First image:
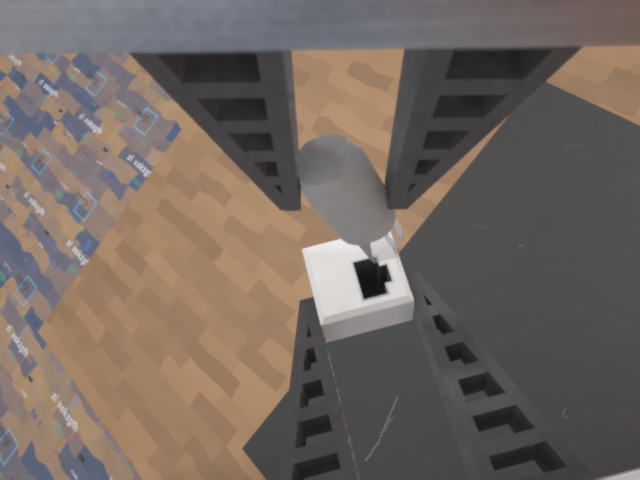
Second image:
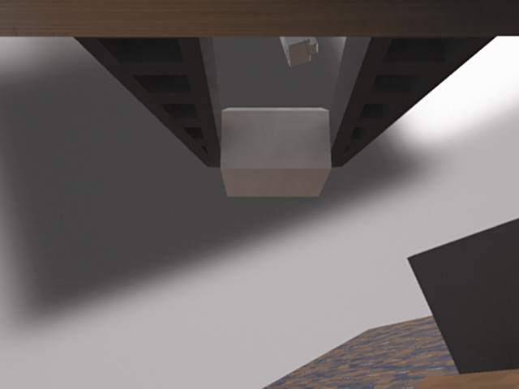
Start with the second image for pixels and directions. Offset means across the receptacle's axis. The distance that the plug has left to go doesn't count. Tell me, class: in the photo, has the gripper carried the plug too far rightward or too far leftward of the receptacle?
It has carried it too far rightward.
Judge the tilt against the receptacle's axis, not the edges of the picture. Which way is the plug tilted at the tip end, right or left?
Right
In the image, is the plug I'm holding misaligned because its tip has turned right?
Yes
